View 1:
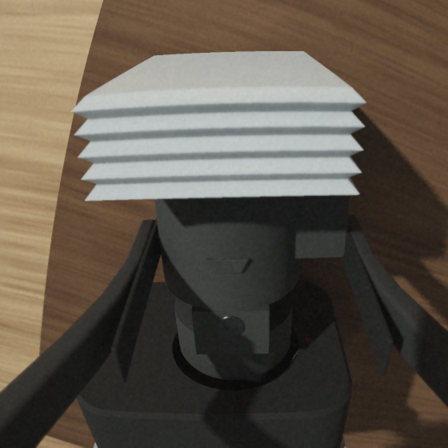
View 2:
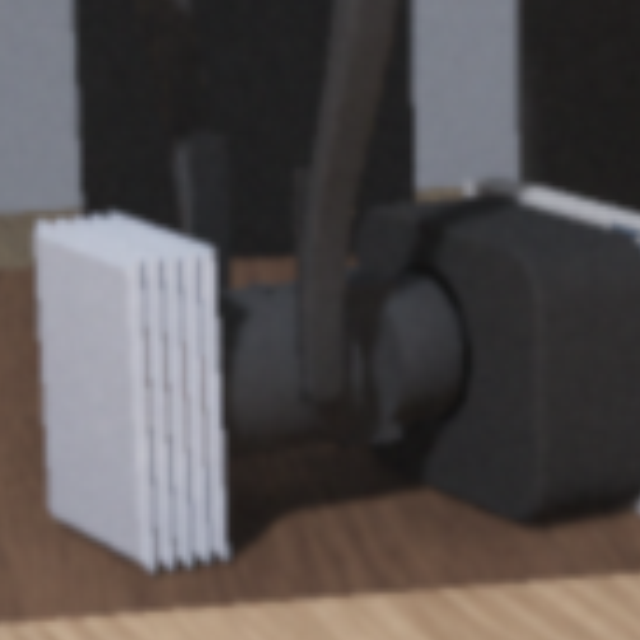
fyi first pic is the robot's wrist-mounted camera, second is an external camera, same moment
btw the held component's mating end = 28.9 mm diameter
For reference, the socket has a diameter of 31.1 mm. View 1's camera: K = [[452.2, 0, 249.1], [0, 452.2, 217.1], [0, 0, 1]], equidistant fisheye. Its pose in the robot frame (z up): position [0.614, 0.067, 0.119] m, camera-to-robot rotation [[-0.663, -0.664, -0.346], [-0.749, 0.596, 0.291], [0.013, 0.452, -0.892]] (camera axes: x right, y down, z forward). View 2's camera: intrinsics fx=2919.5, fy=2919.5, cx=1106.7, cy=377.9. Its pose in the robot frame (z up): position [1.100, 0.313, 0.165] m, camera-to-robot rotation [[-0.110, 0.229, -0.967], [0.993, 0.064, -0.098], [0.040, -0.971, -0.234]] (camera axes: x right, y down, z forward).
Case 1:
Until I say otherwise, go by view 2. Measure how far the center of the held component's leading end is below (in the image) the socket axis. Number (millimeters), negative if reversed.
0.1
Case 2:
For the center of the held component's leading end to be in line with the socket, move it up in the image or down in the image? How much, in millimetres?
Up, 0.1 mm
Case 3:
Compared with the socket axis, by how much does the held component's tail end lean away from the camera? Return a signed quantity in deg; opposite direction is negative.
0
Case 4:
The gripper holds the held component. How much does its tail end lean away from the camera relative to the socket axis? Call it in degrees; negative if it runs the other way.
0
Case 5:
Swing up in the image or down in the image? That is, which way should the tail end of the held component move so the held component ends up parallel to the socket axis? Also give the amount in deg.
0°
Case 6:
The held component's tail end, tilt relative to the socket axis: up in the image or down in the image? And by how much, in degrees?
0°
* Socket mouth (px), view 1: (235, 343)
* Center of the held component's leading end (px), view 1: (235, 342)
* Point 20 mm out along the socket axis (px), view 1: (232, 281)
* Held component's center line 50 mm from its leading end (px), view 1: (227, 158)
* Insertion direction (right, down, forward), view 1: [0.02, 0.89, 0.45]
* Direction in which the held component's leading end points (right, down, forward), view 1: [0.02, 0.90, 0.44]
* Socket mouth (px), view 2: (427, 344)
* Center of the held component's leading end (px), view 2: (426, 344)
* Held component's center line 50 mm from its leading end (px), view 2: (188, 380)
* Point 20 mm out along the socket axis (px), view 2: (335, 356)
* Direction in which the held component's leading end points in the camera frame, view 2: [0.73, -0.14, 0.67]
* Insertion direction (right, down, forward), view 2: [0.73, -0.13, 0.67]
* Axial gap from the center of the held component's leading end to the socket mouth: 0.3 mm
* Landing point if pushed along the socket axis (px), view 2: (427, 344)
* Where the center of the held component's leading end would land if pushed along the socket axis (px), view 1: (235, 343)
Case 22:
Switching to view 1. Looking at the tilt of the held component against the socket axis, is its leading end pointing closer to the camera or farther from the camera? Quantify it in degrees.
0°
